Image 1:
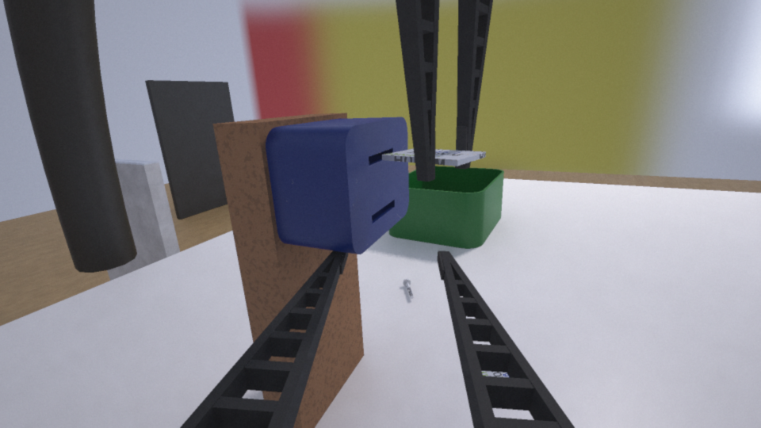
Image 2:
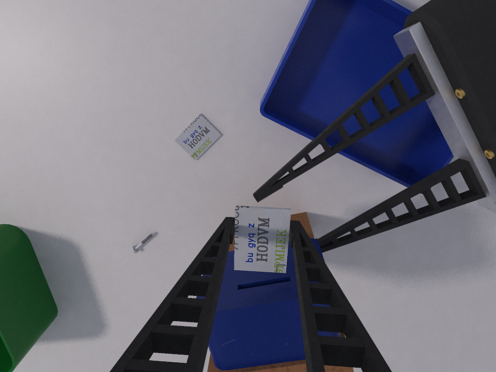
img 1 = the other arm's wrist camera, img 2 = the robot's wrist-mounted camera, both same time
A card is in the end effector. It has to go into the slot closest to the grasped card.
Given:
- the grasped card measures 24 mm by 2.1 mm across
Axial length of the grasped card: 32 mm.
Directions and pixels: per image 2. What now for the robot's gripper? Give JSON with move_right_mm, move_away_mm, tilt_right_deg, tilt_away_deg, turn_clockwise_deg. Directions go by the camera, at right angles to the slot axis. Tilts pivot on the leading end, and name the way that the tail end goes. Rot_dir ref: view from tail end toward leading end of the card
{"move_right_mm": 0.4, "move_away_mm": 1.2, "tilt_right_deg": -14, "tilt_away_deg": 2, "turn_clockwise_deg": -2}
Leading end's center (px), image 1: [399, 153]
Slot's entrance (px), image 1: [381, 156]
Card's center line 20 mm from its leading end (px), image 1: [442, 156]
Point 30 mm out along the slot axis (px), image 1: [452, 157]
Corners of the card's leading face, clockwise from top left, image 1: [381, 154], [415, 148], [415, 153], [381, 160]
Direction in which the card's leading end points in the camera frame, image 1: [-0.78, -0.15, 0.61]
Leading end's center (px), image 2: [259, 270]
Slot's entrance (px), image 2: [263, 282]
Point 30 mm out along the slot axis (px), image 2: [250, 227]
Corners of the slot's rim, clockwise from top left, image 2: [238, 284], [289, 276], [290, 280], [237, 289]
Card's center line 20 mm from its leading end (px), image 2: [261, 232]
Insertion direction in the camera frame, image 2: [0.22, 0.92, 0.33]
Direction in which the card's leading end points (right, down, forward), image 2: [-0.03, 0.94, 0.35]
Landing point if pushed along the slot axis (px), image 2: [263, 284]
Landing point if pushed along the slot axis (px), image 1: [381, 153]
